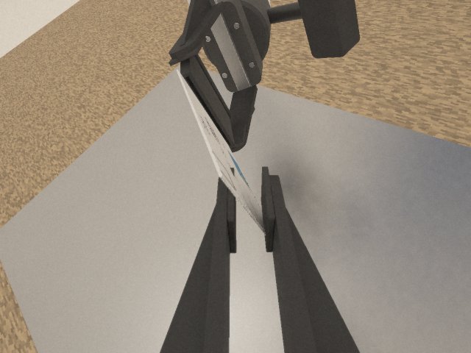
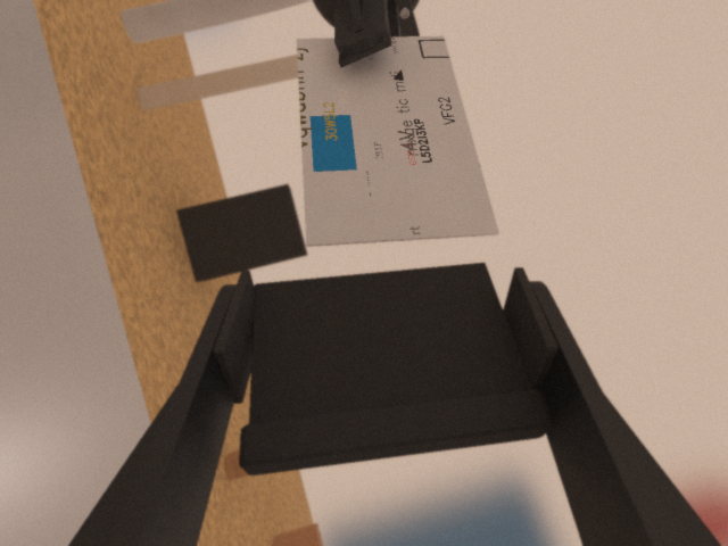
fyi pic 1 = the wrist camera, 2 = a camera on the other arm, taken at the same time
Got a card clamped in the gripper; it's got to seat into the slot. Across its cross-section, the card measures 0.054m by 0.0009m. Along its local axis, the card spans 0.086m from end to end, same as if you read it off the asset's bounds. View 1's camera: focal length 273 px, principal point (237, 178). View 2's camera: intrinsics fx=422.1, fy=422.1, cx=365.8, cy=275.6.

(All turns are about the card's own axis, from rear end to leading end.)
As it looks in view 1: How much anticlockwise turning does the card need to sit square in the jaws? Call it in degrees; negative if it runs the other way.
-25
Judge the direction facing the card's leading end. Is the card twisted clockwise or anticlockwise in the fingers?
Clockwise
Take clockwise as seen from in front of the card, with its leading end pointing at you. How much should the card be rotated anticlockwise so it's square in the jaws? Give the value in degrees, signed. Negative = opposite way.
25
